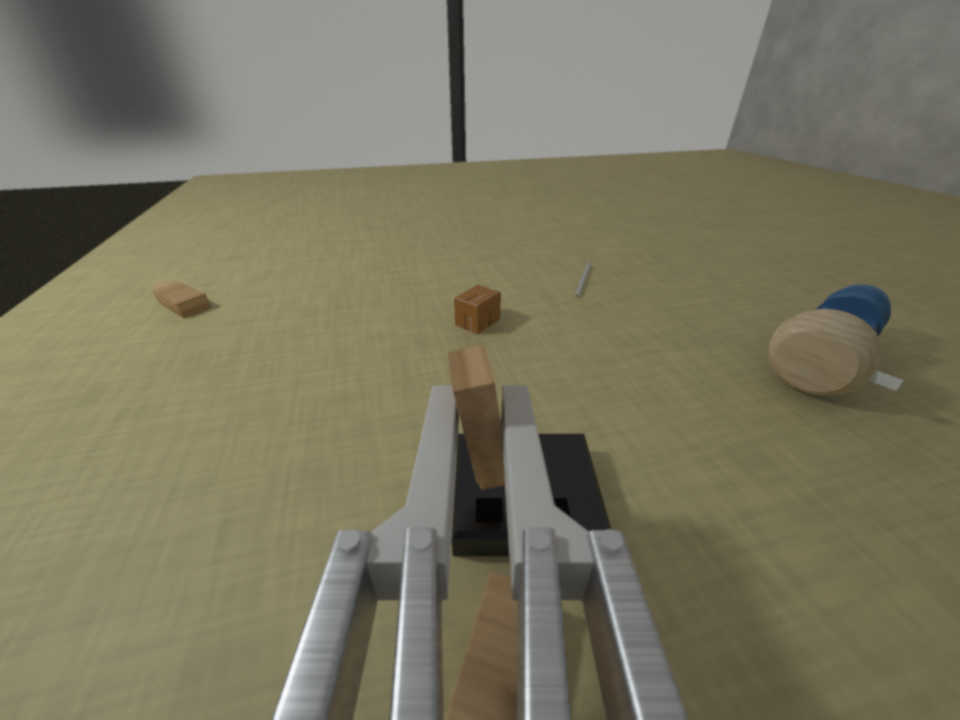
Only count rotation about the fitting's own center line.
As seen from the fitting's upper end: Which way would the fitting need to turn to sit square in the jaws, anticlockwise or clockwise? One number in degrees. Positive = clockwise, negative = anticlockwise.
8.2
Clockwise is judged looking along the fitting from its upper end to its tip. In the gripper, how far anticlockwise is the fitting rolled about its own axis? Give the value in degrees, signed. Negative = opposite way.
8.2
